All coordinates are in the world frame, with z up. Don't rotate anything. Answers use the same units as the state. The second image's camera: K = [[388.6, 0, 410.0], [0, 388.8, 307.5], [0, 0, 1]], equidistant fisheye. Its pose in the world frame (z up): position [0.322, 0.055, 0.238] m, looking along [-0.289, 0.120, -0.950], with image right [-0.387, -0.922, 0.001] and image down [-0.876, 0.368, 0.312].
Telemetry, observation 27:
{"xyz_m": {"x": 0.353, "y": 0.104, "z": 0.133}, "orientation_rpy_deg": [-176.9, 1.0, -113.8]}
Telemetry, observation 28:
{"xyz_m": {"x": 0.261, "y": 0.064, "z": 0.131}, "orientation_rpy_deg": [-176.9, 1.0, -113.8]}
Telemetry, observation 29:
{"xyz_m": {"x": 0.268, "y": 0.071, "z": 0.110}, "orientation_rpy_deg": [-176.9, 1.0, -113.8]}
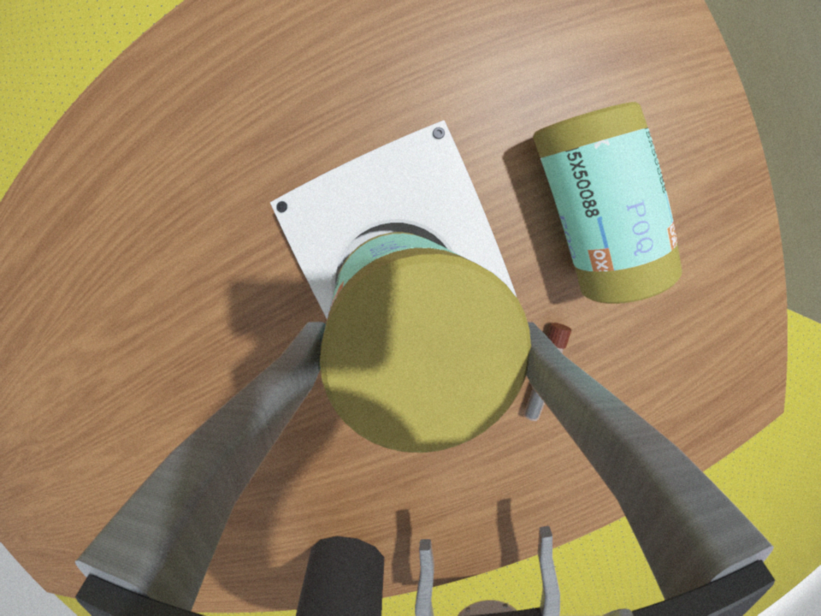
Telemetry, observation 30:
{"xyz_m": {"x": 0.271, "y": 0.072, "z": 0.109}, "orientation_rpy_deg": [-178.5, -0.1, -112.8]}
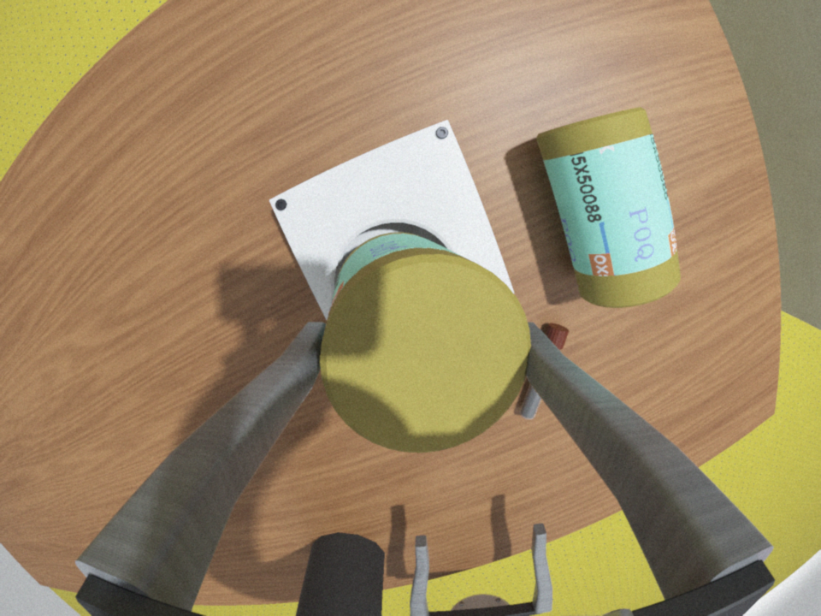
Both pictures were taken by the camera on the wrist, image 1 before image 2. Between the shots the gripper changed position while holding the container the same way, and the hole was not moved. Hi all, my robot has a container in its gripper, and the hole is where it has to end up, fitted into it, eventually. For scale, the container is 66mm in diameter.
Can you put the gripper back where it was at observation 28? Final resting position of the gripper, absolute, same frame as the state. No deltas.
{"x": 0.261, "y": 0.064, "z": 0.131}
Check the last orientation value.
[-178.5, -0.1, -112.8]
